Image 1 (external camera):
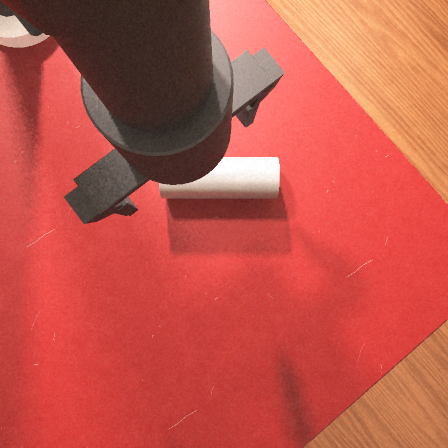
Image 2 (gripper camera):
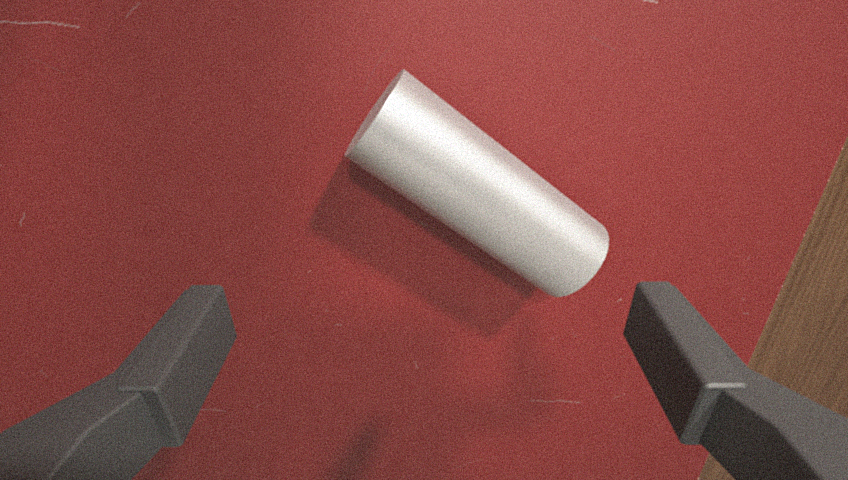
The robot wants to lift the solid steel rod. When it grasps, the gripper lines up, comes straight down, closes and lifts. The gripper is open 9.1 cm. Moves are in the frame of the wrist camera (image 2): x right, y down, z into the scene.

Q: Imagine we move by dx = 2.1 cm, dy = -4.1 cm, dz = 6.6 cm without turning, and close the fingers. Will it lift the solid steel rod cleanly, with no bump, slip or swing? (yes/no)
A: no

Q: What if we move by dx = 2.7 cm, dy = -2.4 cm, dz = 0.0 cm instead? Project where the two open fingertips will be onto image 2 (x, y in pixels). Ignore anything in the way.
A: (348, 207) and (746, 204)

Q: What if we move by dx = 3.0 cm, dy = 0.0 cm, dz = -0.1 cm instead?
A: (361, 312) and (764, 309)

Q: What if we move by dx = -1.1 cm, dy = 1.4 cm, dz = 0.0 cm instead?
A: (185, 372) and (582, 370)

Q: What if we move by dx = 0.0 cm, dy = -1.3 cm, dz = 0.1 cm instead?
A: (232, 254) and (627, 251)

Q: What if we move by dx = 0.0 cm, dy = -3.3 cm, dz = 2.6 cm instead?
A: (268, 180) and (588, 177)

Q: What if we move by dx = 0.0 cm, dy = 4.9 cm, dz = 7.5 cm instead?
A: (310, 409) and (544, 408)

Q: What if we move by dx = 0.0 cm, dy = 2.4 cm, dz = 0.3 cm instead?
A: (236, 411) and (622, 409)
